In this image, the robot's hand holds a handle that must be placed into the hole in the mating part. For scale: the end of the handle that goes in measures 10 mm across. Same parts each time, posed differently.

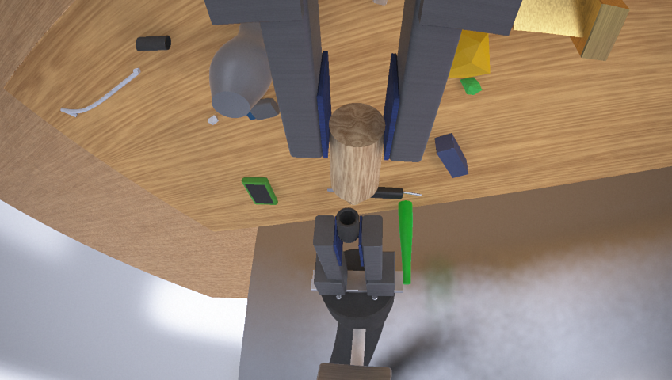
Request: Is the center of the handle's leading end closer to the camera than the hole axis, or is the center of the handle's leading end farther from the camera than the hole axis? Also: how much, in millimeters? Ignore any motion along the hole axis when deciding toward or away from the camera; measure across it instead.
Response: closer, 2.5 mm
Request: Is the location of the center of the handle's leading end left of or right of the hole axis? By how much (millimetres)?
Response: right, 4.5 mm
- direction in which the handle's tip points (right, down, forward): [0.02, 0.45, 0.89]

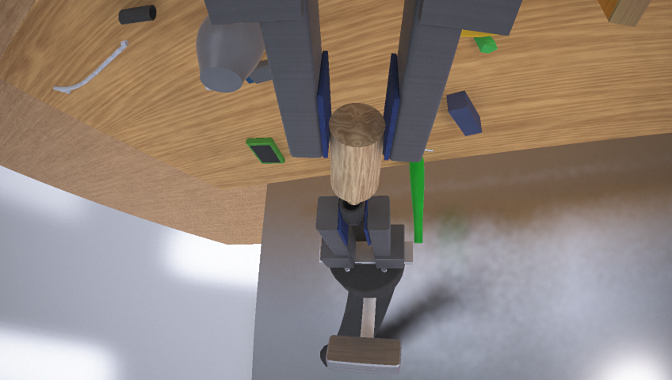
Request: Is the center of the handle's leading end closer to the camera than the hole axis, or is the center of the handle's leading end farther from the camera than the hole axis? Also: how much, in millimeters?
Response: closer, 1.3 mm
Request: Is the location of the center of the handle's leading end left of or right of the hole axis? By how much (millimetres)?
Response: right, 1.9 mm
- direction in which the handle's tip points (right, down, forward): [0.02, 0.45, 0.89]

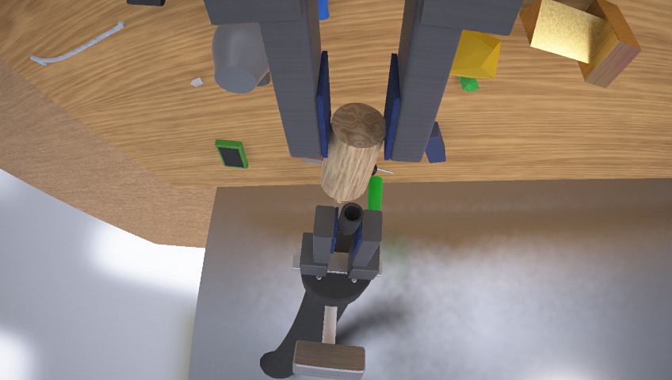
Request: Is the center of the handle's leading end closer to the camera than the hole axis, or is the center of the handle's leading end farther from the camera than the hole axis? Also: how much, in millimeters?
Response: closer, 4.5 mm
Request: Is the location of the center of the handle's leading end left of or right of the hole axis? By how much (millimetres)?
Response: left, 10.9 mm
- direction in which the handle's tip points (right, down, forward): [-0.11, 0.43, 0.89]

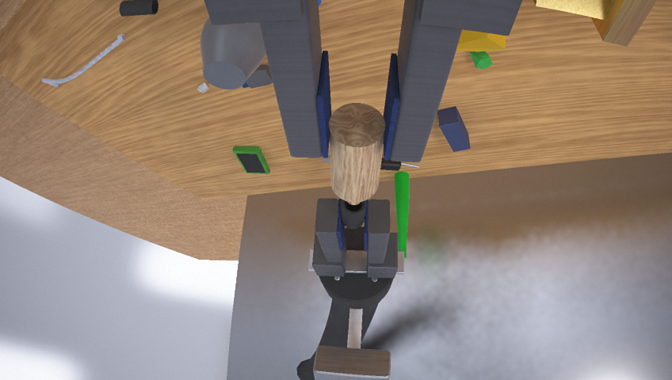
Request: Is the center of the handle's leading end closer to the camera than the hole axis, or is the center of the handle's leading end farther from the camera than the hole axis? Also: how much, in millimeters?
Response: 0.0 mm
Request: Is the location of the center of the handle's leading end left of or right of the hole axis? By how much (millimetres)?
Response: 0.0 mm
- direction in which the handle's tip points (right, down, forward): [0.02, 0.45, 0.89]

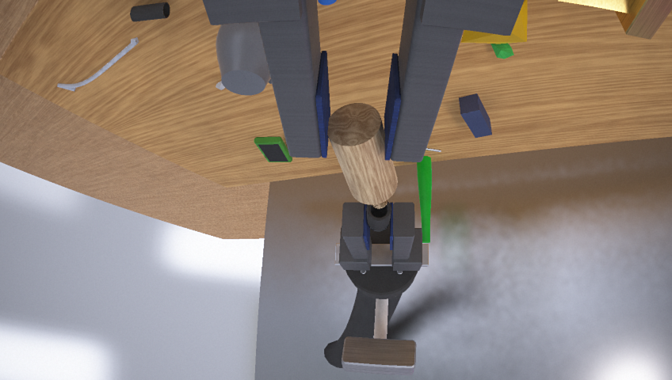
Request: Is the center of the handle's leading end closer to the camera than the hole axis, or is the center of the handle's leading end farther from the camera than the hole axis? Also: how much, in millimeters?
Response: 0.0 mm
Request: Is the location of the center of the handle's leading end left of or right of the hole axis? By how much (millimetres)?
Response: 0.0 mm
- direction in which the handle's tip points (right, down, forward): [0.26, 0.48, 0.84]
